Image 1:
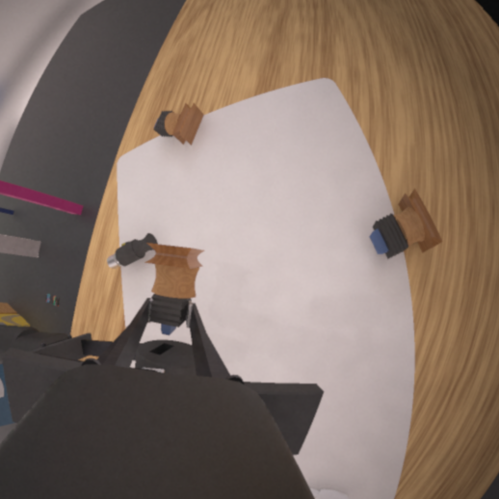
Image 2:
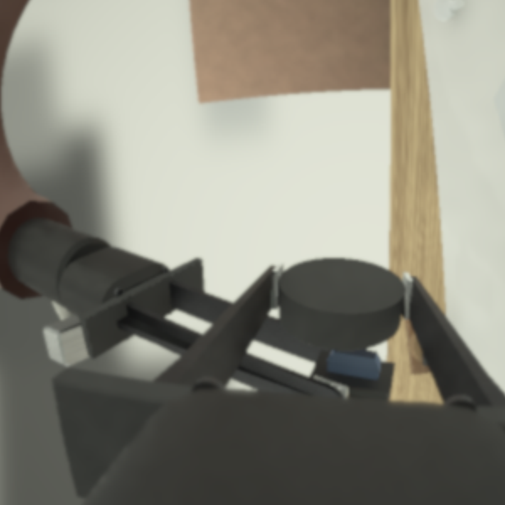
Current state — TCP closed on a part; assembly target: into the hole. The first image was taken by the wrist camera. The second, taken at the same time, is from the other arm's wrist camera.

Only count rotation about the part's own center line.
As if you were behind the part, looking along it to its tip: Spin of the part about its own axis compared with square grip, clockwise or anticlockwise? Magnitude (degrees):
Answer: Clockwise, 15°

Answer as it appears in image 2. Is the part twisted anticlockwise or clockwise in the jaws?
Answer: Anticlockwise

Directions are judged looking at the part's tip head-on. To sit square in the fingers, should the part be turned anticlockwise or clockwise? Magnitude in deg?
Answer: Clockwise, 15°
